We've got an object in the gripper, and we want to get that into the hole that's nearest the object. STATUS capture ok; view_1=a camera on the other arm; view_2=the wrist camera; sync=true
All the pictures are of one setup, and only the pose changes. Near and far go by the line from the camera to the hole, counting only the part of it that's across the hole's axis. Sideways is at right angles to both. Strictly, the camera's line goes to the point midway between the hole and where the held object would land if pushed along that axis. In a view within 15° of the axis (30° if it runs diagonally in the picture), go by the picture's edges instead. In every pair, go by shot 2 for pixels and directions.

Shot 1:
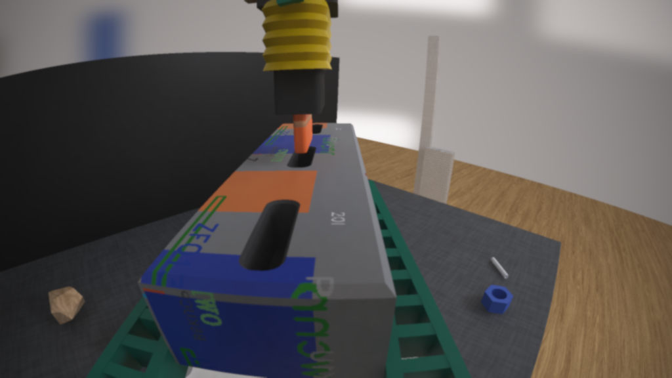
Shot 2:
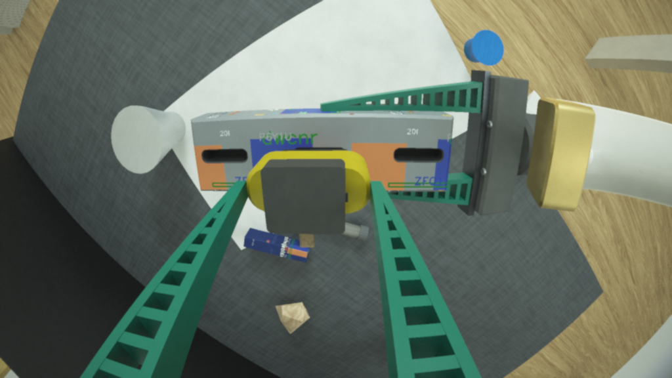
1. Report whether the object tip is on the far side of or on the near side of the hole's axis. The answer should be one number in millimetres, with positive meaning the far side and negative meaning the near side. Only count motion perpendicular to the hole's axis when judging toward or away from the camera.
0
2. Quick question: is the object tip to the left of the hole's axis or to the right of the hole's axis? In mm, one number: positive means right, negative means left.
-1
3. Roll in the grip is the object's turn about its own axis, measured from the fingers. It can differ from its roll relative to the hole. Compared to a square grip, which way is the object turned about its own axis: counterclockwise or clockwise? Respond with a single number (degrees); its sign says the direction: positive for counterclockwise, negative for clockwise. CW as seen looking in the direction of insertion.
0
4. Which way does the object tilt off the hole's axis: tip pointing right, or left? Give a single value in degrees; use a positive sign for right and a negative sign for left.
0
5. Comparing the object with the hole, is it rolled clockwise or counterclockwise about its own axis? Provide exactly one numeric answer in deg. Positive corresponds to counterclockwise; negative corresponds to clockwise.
0

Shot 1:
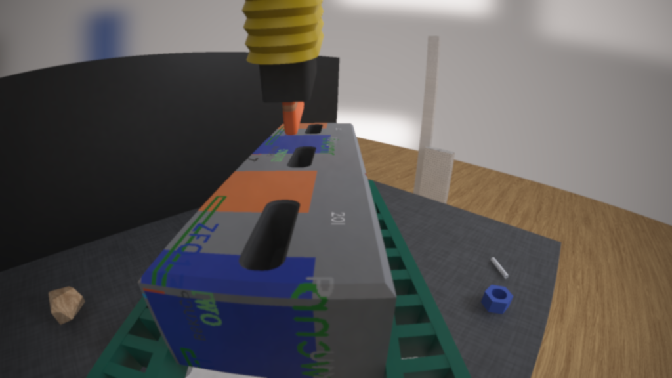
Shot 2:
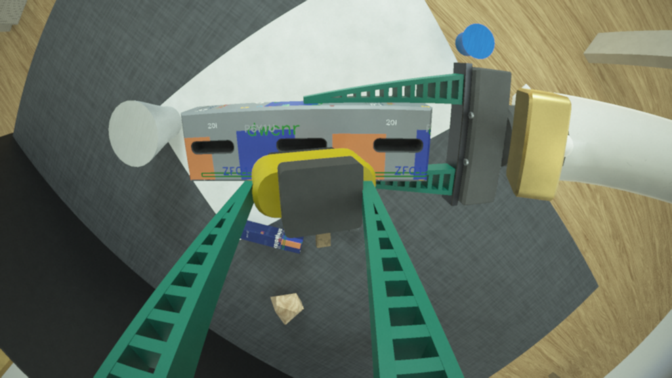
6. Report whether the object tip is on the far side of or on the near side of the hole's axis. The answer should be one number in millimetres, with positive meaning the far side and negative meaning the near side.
2
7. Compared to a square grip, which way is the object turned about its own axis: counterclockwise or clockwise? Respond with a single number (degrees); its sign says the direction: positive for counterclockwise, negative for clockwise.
0
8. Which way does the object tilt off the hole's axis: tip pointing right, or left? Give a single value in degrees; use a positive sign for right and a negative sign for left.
-15
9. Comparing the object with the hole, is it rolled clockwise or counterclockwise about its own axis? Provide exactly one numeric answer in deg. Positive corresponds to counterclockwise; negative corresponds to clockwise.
0
